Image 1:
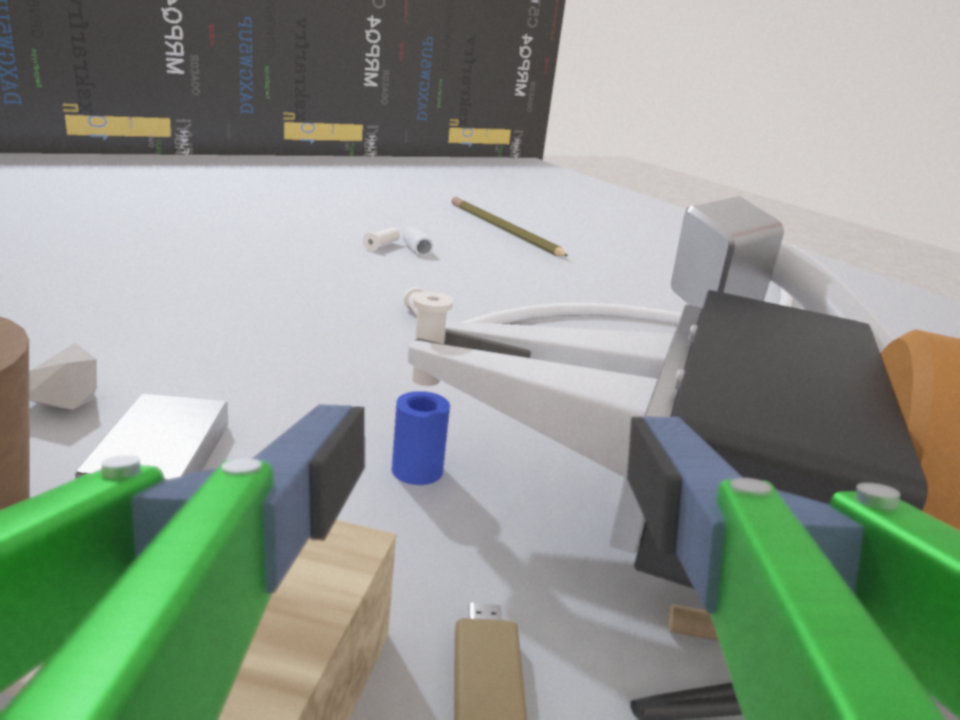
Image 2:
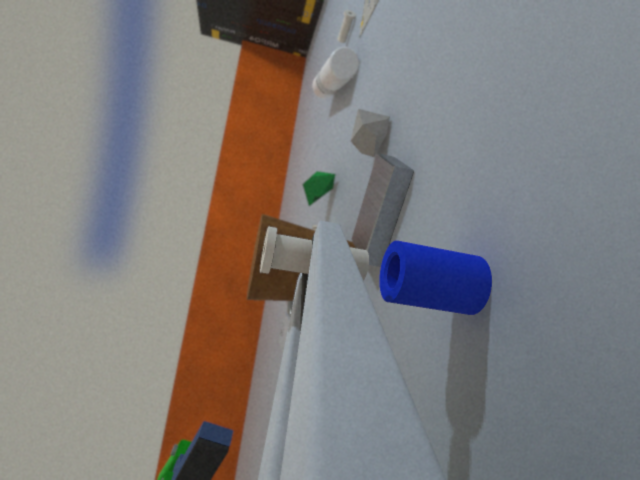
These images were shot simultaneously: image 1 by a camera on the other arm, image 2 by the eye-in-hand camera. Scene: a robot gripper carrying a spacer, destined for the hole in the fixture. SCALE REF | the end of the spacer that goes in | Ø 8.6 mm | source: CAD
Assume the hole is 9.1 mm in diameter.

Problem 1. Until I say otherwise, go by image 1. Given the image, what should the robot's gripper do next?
It's lined up and straight, so guide it straight in.
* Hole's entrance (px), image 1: (423, 403)
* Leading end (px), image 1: (426, 379)
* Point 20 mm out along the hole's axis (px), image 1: (428, 344)
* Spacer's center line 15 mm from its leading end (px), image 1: (430, 334)
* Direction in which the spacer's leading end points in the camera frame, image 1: [-0.11, 0.90, 0.41]
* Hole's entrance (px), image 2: (391, 271)
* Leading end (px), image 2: (363, 266)
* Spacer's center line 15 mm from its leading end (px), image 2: (307, 256)
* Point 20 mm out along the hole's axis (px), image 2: (319, 258)
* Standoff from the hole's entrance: 0.0081 m
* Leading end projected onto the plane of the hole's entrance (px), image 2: (391, 271)
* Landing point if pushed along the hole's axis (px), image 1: (423, 403)
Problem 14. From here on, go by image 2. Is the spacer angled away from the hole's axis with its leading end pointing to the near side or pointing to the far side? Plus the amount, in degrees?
0°
